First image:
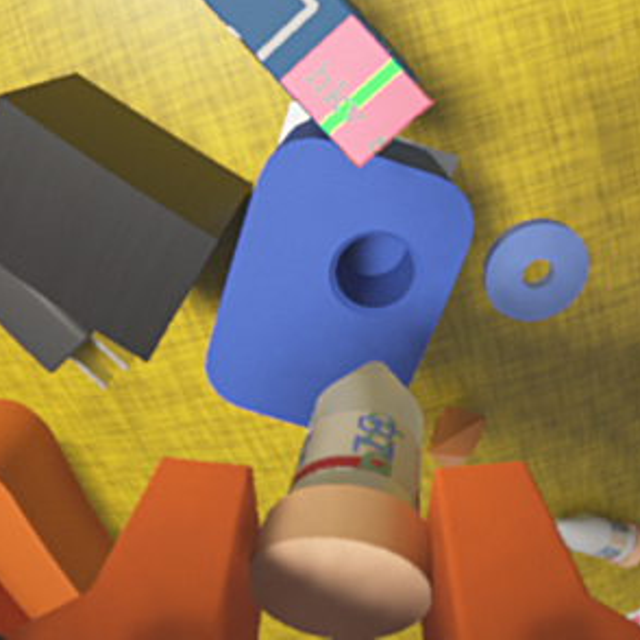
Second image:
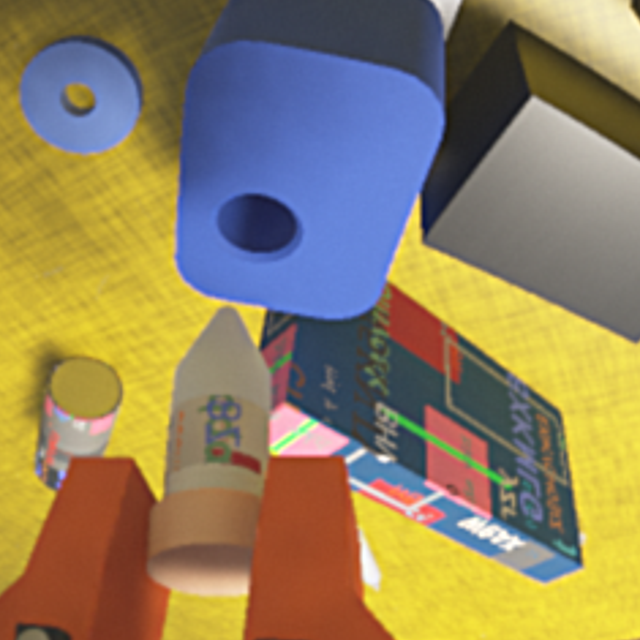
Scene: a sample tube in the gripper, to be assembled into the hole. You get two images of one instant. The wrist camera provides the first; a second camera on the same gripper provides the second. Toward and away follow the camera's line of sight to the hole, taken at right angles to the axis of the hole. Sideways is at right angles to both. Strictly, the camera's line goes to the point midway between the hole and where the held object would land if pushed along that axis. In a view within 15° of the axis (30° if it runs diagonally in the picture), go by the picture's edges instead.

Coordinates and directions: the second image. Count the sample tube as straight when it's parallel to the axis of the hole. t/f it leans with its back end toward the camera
true

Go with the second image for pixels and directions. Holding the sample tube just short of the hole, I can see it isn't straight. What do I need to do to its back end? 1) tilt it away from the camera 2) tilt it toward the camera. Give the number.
1

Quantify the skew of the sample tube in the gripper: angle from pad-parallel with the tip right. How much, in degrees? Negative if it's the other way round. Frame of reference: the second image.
-7

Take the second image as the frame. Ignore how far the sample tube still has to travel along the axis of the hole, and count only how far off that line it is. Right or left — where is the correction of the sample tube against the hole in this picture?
Right

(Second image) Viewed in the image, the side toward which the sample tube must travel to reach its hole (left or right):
Right

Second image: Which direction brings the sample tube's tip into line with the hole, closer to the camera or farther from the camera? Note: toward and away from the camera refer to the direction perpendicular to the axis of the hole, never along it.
farther

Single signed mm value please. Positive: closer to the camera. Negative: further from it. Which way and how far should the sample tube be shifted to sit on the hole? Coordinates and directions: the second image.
-6.2
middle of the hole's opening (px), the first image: [375, 274]
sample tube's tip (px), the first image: [375, 370]
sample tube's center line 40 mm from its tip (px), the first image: [344, 550]
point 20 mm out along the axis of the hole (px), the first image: [380, 316]
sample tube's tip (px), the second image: [227, 313]
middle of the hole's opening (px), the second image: [255, 229]
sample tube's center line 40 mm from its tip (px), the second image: [215, 528]
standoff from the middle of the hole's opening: 28.1 mm
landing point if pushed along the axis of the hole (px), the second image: [254, 205]
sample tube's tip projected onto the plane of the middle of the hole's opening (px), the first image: [369, 302]

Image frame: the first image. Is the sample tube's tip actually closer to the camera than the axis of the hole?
no

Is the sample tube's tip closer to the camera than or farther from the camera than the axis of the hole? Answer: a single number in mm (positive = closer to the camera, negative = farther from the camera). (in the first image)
-6.1

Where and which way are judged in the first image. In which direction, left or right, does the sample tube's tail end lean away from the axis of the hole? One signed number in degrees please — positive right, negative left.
-7

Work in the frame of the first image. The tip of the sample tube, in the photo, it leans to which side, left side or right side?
right
